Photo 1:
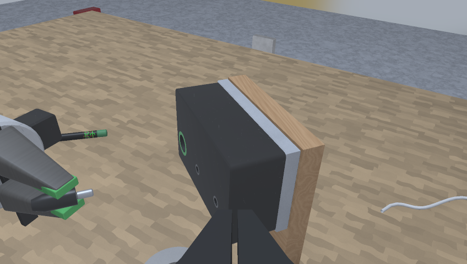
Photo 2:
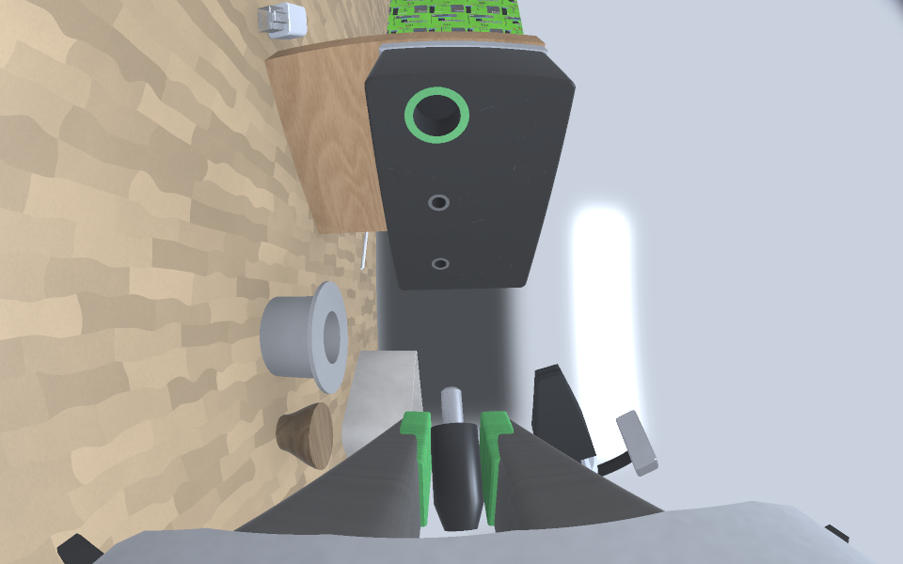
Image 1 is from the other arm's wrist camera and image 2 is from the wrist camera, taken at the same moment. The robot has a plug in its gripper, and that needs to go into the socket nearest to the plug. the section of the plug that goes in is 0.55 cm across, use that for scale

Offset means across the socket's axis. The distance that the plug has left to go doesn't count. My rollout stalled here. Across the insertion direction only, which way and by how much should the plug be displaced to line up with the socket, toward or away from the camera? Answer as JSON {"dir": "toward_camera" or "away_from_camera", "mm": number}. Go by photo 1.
{"dir": "away_from_camera", "mm": 1.6}

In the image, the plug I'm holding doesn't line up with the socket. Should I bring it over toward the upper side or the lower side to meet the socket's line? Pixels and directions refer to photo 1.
lower

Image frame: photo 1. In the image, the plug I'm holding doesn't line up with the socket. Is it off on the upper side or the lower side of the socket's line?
upper

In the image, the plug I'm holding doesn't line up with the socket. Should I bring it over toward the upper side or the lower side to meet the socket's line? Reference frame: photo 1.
lower
